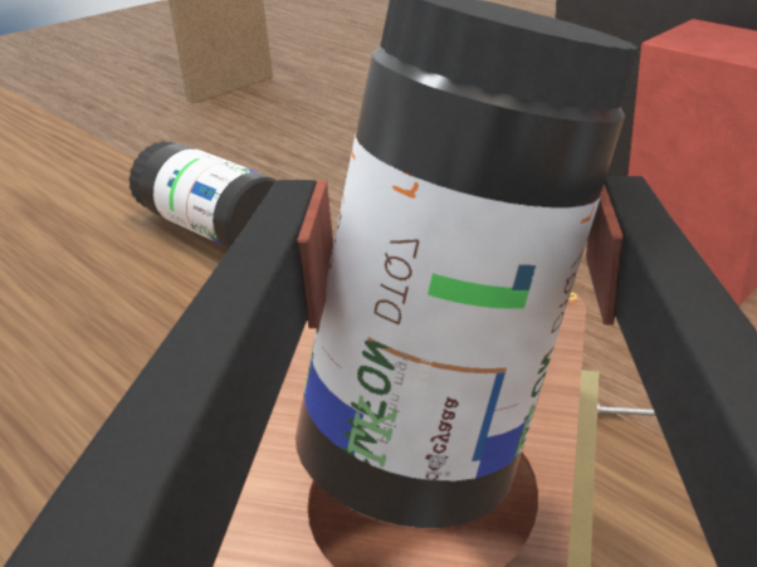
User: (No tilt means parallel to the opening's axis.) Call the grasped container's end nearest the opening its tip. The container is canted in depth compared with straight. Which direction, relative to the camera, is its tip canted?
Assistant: Toward the camera

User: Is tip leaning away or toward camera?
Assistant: toward

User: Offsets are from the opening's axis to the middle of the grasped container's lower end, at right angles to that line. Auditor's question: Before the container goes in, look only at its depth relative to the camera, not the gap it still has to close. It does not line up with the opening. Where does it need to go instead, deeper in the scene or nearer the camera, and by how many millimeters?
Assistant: Deeper in the scene, 4.7 mm

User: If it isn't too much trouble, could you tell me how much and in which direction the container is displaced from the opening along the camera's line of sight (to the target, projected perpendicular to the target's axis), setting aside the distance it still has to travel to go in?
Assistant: 4.7 mm toward the camera

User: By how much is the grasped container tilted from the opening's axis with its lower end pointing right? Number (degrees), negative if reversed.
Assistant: -15

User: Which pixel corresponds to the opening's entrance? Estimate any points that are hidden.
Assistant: x=423, y=491

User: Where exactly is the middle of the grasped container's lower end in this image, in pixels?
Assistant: x=404, y=453

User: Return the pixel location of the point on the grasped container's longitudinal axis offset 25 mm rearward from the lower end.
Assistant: x=426, y=366

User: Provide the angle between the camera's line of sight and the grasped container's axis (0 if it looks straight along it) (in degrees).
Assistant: 54 degrees

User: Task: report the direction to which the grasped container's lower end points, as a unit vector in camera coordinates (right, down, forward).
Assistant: [-0.23, 0.93, 0.30]

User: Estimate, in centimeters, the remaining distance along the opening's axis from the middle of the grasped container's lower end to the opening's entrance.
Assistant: 1.91 cm

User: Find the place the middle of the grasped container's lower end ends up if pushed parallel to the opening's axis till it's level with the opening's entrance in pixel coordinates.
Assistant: x=407, y=507

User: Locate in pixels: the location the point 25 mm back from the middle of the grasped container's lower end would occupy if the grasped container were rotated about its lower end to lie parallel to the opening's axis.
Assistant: x=400, y=375

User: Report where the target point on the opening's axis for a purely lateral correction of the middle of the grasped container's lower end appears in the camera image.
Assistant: x=421, y=438
